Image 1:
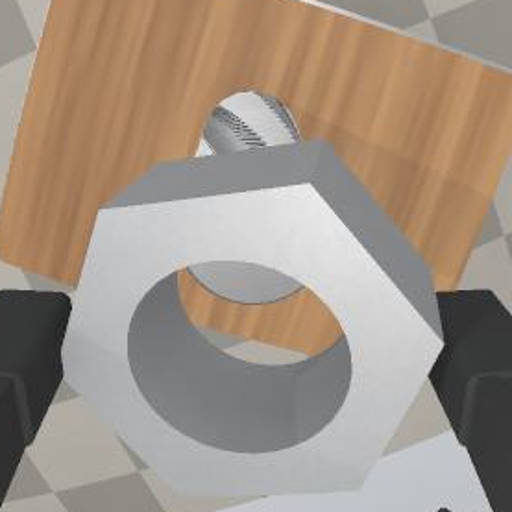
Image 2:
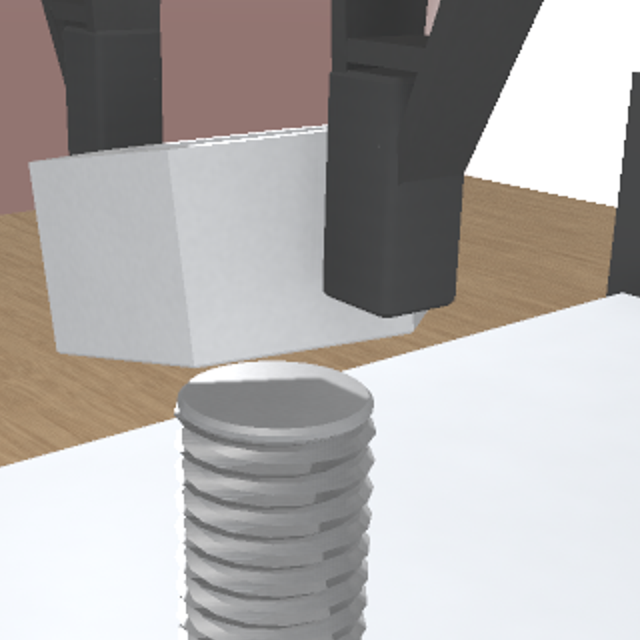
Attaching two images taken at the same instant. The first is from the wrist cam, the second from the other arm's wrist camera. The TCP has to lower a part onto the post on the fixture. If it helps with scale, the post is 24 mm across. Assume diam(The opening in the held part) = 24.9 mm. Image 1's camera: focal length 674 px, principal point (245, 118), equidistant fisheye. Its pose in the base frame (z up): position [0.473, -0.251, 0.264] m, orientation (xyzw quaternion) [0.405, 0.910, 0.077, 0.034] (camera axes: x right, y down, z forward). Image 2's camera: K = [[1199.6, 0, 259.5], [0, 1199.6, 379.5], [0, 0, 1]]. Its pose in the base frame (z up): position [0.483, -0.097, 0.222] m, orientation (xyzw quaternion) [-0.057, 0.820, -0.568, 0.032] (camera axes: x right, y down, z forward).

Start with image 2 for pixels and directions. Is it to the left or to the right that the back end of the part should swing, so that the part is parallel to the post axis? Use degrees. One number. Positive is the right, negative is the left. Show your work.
Leading end at (256, 323)
20 mm back along its center line: (235, 141)
If it were straight, that would be at (258, 142)
The difference has a component of 22.9 px to the left
At about 9.37 px/mm, that's 22.9 / 9.37 = 2.4 mm
Its back end leans asin(2.4 / 20) = 7° that way, so its leading end points to the right
So: +7
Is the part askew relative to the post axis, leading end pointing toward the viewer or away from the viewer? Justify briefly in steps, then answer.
If it were straight, the part would be seen about 72° from end-on
It's seen about 80° from end-on
Its back end leans 80 - 72 = 8° away from the viewer, so its leading end points toward the viewer
So: toward
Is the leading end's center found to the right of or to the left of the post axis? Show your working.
Leading end at (256, 323), post at (275, 392)
Gap along the axis ≈ 9.6 mm
Pushed straight on, it lands at (255, 403)
Its miss has a component of 20.0 px to the left
Scale that way ≈ 8.65 px/mm
Offset = 20.0 / 8.65 = 2.3 mm
So: left
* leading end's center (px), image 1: (265, 287)
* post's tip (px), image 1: (253, 236)
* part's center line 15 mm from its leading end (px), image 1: (245, 340)
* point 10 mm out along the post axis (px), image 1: (254, 261)
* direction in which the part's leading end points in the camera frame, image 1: [0.18, -0.19, 0.97]
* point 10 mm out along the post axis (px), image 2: (277, 310)
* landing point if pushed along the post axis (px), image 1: (264, 260)
